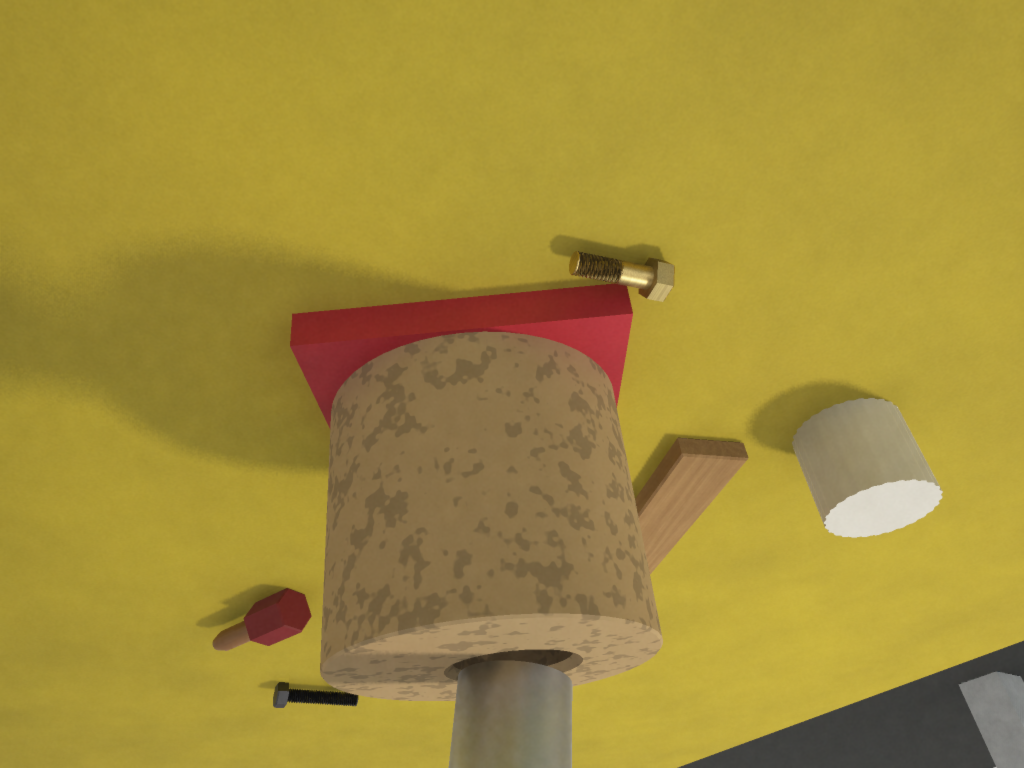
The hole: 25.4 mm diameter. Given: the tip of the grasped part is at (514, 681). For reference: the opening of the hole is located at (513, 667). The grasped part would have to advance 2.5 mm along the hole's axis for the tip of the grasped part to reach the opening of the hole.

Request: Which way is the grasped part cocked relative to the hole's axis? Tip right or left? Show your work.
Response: Tip at (514, 681)
10 mm back along its center line: (512, 732)
If it were straight, that would be at (519, 733)
The difference has a component of 7.5 px left
At about 5.02 px/mm, that's 7.5 / 5.02 = 1.5 mm
Its rear end leans asin(1.5 / 10) = 9° that way, so its tip points right
Answer: Right

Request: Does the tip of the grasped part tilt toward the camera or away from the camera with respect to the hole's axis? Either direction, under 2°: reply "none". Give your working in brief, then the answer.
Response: Tip at (514, 681)
10 mm back along its center line: (512, 732)
If it were straight, that would be at (519, 733)
The difference has a component of 1.0 px toward the camera
At about 0.74 px/mm, that's 1.0 / 0.74 = 1.4 mm
Its rear end leans asin(1.4 / 10) = 8° that way, so its tip points away from the camera
Answer: Away

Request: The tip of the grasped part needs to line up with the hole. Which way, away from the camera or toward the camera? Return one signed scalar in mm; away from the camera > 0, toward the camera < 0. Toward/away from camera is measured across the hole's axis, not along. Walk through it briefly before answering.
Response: Tip at (514, 681), hole at (513, 667)
Gap along the axis ≈ 2.5 mm
Pushed straight in, it lands at (513, 668)
Its miss has a component of 1.3 px away from the camera
Scale that way ≈ 1.06 px/mm
Offset = 1.3 / 1.06 = 1.2 mm
Answer: -1.2

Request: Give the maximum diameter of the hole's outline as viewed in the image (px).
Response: 122 px

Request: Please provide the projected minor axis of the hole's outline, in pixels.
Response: 27 px

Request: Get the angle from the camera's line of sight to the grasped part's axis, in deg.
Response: 72°

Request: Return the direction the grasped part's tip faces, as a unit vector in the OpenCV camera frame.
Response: [0.07, -0.77, 0.64]

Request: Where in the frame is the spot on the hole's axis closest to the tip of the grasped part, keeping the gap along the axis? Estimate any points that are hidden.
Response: (514, 680)
